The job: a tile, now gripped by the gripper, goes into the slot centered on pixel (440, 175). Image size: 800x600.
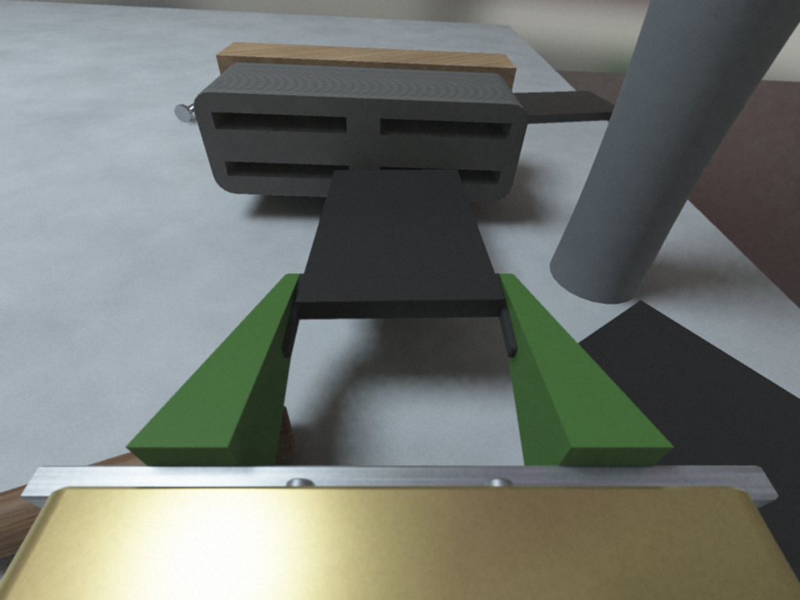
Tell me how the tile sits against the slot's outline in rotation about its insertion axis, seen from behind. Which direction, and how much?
Counterclockwise, 2 degrees
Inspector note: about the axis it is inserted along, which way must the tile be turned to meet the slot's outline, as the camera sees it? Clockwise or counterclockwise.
clockwise
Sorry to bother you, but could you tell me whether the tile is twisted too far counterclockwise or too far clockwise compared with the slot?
Counterclockwise
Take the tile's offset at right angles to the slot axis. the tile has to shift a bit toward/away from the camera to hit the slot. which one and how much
away, 3.3 mm
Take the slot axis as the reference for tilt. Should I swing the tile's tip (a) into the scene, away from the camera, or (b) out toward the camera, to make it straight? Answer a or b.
b
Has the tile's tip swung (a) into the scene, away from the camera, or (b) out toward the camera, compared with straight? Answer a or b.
a
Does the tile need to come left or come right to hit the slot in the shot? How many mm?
Right, 20.2 mm
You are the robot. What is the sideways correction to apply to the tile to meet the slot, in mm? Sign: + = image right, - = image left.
+20.2 mm
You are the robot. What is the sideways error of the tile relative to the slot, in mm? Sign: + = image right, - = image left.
-20.2 mm
